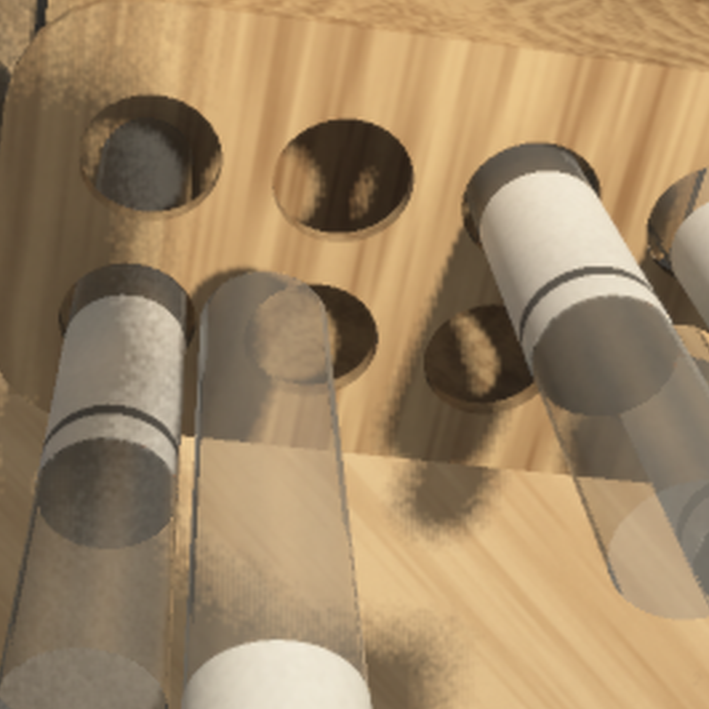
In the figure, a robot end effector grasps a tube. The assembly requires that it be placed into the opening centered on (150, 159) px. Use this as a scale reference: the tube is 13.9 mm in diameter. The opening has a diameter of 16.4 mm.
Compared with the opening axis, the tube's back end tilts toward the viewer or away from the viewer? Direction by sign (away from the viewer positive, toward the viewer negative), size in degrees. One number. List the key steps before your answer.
Tip at [263, 317]
30 mm back along its center line: [271, 562]
If it were straight, that would be at [277, 557]
The difference has a component of 5.6 px away from the viewer
At about 9.1 px/mm, that's 5.6 / 9.1 = 0.6 mm
Its back end leans asin(0.6 / 30) = 1° that way, so its tip points toward the viewer
Answer: +1
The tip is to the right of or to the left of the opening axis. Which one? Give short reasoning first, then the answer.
Tip at [263, 317], opening at [150, 159]
Gap along the axis ≈ 8.9 mm
Pushed straight in, it lands at [260, 267]
Its miss has a component of 112.7 px to the right
Scale that way ≈ 8.64 px/mm
Offset = 112.7 / 8.64 = 13.0 mm
Answer: Right
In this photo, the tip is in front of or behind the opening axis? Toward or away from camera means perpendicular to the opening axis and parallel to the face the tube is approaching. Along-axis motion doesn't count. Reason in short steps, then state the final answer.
Tip at [263, 317], opening at [150, 159]
Gap along the axis ≈ 8.9 mm
Pushed straight in, it lands at [260, 267]
Its miss has a component of 107.4 px away from the viewer
Scale that way ≈ 7.45 px/mm
Offset = 107.4 / 7.45 = 14.4 mm
Answer: Behind
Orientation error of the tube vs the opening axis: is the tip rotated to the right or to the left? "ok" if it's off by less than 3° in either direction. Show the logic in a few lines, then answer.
Tip at [263, 317]
30 mm back along its center line: [271, 562]
If it were straight, that would be at [277, 557]
The difference has a component of 6.0 px to the left
At about 11.89 px/mm, that's 6.0 / 11.89 = 0.5 mm
Its back end leans asin(0.5 / 30) = 1° that way, so its tip points to the right
Answer: ok
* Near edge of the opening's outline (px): [150, 94]
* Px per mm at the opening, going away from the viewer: 7.7
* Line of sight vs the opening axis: 31°
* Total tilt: 2°
